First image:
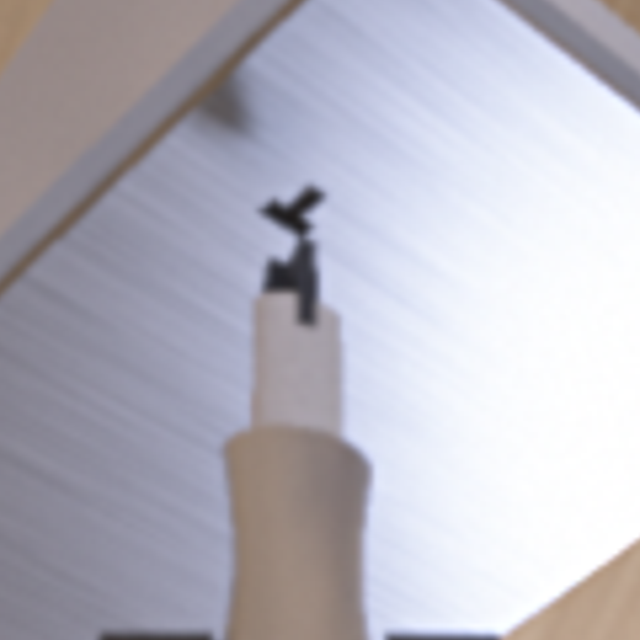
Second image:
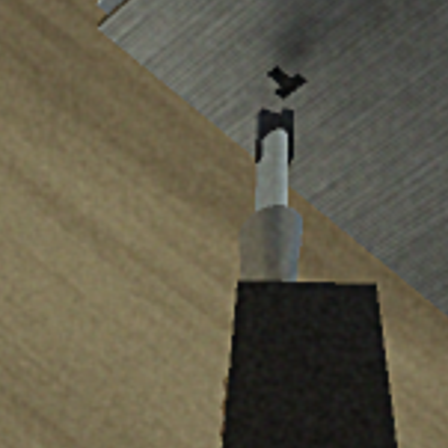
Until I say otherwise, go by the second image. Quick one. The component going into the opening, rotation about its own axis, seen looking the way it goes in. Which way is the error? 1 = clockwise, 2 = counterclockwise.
2
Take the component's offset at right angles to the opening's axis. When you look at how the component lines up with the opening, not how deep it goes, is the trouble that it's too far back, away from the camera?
Yes
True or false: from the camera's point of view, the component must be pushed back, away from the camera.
False
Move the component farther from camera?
No
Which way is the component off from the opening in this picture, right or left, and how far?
Left, 1 mm
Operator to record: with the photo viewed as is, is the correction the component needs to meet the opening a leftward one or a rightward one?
Rightward
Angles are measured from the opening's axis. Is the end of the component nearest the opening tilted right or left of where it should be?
left
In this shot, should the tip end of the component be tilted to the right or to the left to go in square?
It should be tilted to the right.
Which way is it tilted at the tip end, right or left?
left
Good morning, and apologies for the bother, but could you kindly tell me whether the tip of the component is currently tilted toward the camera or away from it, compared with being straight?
Toward
